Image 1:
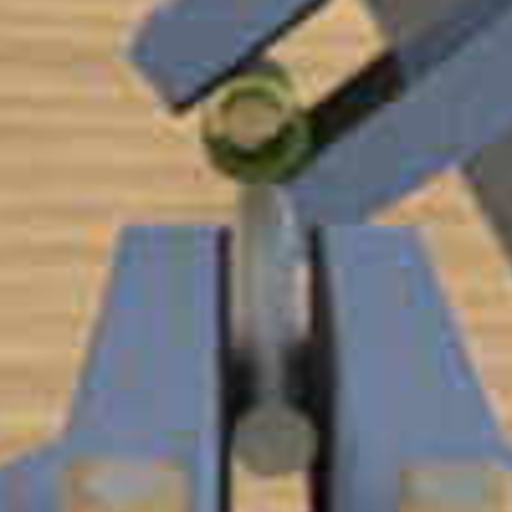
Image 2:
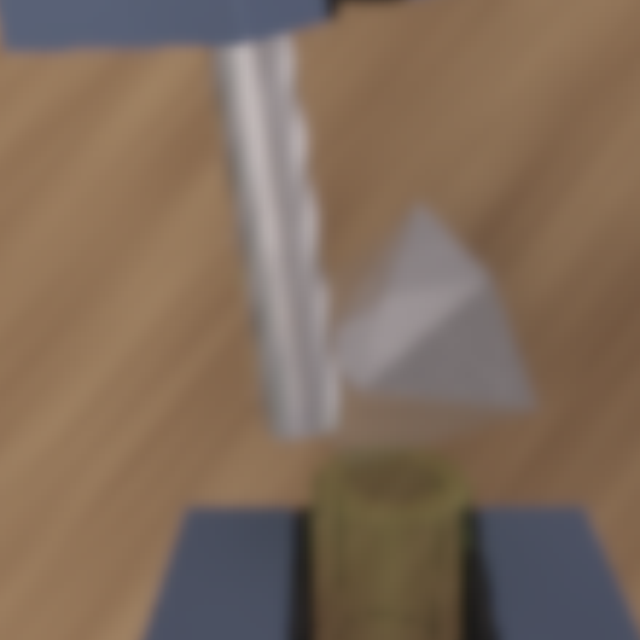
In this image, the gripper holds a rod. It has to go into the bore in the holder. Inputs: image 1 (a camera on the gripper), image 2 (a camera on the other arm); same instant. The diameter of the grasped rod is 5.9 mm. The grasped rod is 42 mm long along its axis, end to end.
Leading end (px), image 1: (261, 209)
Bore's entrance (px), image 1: (254, 132)
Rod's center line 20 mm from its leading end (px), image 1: (266, 303)
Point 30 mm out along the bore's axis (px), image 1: (265, 190)
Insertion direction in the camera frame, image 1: [0.03, -0.02, 1.00]
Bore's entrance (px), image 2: (391, 478)
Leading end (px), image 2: (302, 423)
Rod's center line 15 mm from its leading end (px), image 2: (271, 209)
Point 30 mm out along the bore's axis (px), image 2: (404, 42)
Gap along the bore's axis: 2.0 mm
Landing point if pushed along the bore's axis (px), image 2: (302, 449)
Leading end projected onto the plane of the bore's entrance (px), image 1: (261, 205)
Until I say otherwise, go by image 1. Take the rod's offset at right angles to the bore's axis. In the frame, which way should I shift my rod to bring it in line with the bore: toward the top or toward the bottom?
top
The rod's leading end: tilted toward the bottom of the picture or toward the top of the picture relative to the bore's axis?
Up
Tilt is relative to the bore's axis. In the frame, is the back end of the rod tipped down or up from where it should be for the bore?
down
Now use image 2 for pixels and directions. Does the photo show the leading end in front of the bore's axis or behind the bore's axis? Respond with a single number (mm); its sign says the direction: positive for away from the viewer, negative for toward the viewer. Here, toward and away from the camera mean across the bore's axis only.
3.8
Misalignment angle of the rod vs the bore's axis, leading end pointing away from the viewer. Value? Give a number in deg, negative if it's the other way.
-7.9
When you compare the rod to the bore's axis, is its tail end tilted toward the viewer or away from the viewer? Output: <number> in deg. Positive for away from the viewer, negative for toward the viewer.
7.9
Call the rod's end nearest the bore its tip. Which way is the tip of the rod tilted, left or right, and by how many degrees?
Right, 9.0 degrees
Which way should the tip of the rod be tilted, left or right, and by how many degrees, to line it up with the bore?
Left, 9.0 degrees
